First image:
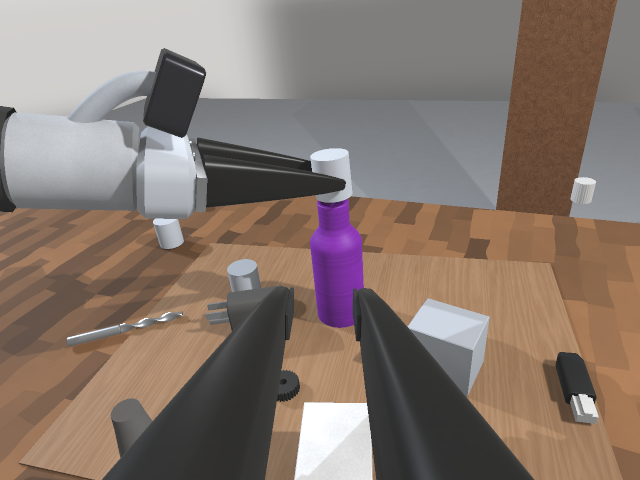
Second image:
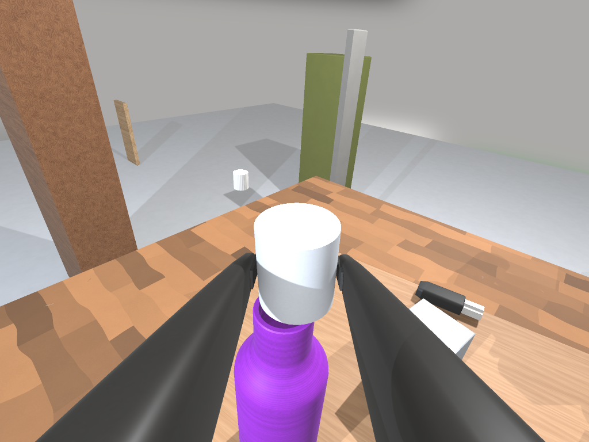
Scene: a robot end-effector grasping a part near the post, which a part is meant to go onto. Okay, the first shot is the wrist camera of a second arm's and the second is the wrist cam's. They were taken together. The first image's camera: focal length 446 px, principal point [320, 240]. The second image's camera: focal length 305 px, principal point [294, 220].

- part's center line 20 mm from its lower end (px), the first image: [331, 169]
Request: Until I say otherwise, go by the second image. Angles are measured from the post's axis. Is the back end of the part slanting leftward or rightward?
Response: It slants leftward.
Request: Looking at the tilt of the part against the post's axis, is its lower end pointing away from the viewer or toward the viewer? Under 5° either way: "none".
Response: none
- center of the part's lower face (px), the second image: [296, 295]
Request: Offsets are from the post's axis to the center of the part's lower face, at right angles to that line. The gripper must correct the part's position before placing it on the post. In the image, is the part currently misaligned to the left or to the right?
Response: To the right
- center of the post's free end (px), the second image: [284, 307]
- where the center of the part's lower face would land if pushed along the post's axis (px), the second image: [295, 307]
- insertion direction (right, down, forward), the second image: [-0.05, 0.86, 0.51]
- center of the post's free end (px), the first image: [332, 201]
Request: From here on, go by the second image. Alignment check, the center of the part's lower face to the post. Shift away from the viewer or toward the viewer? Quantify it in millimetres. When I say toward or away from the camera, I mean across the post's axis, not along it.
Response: 0.2 mm toward
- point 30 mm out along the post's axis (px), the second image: [287, 243]
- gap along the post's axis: 6.7 mm
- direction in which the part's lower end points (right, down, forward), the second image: [-0.01, 0.84, 0.54]
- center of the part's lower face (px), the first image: [334, 195]
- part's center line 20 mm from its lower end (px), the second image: [297, 252]
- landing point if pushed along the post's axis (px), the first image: [334, 203]
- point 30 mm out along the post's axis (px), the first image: [329, 163]
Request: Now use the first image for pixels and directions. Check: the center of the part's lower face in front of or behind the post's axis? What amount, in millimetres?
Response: 3.9 mm in front
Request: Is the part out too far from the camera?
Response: No
